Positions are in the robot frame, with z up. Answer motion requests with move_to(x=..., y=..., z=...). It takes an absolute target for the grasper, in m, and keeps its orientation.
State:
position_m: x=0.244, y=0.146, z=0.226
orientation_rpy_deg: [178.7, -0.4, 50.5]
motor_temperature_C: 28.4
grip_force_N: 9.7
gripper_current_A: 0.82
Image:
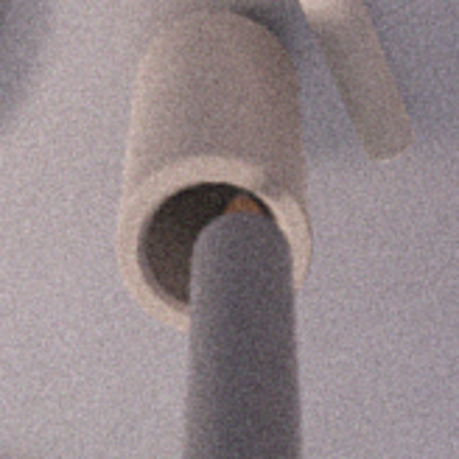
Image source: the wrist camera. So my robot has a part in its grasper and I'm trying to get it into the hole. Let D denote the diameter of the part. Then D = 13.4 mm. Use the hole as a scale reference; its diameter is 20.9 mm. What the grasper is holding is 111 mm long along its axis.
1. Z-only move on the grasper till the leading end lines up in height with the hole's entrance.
move_to(x=0.244, y=0.146, z=0.225)
